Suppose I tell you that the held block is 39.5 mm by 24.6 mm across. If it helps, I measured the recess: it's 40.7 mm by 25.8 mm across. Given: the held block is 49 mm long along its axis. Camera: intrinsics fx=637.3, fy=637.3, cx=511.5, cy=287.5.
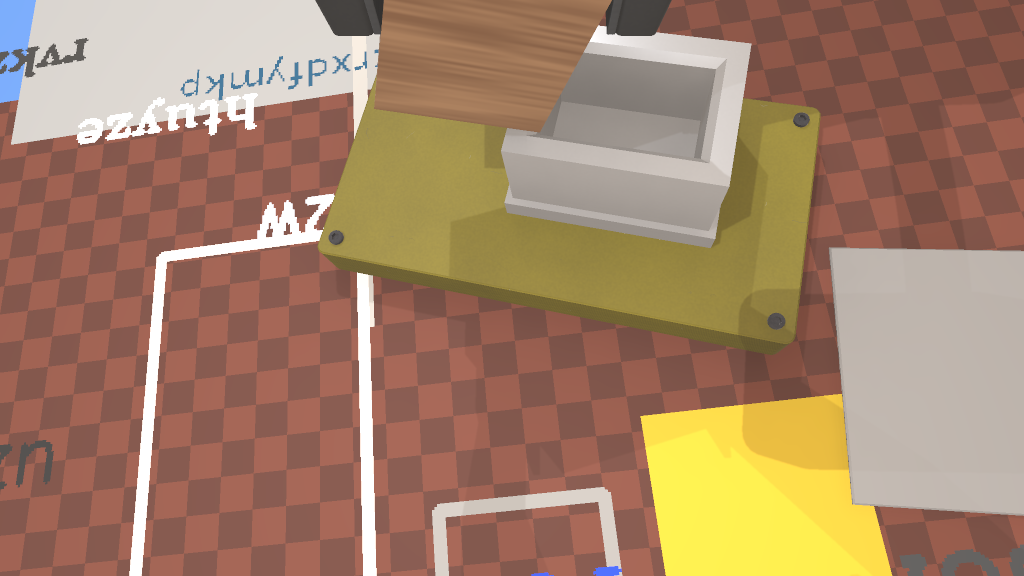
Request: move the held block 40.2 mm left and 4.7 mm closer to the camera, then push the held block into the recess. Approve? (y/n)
No. That move goes the wrong way. Swing the held block's back end 21° left, pivoting on its leading end. Roll it 14° clockwise, as seen from its back end. Move the held block 40.2 mm right and 4.7 mm closer to the camera. Then push it straight in.
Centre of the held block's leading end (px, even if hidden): [460, 79]
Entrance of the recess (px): [626, 97]
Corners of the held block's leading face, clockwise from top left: [384, 27], [533, 53], [535, 130], [378, 108]
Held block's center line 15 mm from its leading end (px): [472, 38]
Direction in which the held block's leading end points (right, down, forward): [-0.25, 0.31, 0.92]
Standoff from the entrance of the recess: 9.2 mm
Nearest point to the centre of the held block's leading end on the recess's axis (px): [629, 74]
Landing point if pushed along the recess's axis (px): [466, 101]
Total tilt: 21°
